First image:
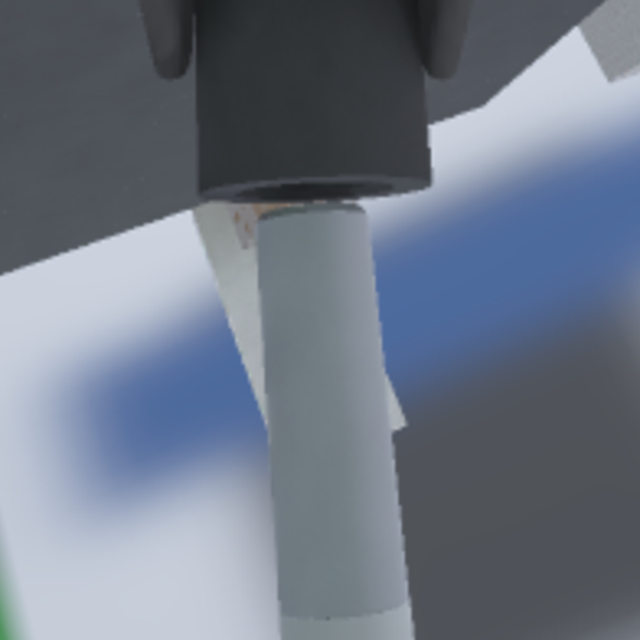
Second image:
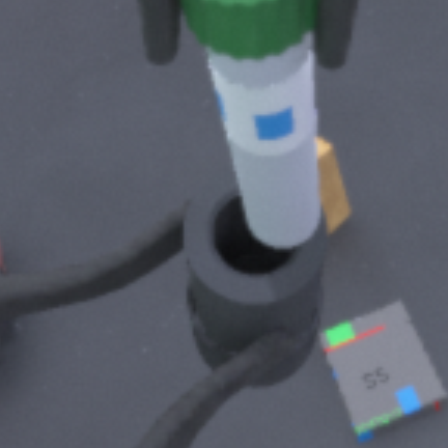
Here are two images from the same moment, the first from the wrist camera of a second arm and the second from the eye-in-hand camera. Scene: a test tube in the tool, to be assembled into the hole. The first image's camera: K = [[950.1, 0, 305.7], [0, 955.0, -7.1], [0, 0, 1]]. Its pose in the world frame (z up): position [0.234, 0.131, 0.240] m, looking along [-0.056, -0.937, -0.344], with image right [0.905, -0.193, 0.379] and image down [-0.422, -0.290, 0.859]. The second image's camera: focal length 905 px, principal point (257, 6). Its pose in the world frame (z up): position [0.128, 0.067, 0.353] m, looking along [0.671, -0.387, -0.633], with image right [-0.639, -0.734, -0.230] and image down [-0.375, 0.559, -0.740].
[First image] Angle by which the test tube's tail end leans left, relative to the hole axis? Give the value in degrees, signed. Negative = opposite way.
-2

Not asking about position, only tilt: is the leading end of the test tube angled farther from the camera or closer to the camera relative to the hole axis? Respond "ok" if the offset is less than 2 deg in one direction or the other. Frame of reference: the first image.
farther

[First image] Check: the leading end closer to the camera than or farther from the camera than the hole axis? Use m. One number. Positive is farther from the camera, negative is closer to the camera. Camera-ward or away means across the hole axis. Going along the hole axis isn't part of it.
+0.0054
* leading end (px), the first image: (310, 212)
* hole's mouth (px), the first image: (315, 191)
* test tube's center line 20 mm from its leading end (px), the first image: (327, 404)
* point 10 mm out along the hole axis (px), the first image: (319, 288)
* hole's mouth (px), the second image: (255, 230)
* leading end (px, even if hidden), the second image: (283, 213)
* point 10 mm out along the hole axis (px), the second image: (255, 208)
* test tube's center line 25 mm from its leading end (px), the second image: (274, 152)
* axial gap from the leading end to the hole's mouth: 0.0017 m
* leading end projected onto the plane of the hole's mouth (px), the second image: (283, 217)
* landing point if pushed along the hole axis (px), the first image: (310, 196)

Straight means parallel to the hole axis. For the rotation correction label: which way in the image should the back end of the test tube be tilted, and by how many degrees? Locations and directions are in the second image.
Right, 5°

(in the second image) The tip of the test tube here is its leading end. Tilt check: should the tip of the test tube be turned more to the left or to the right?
left
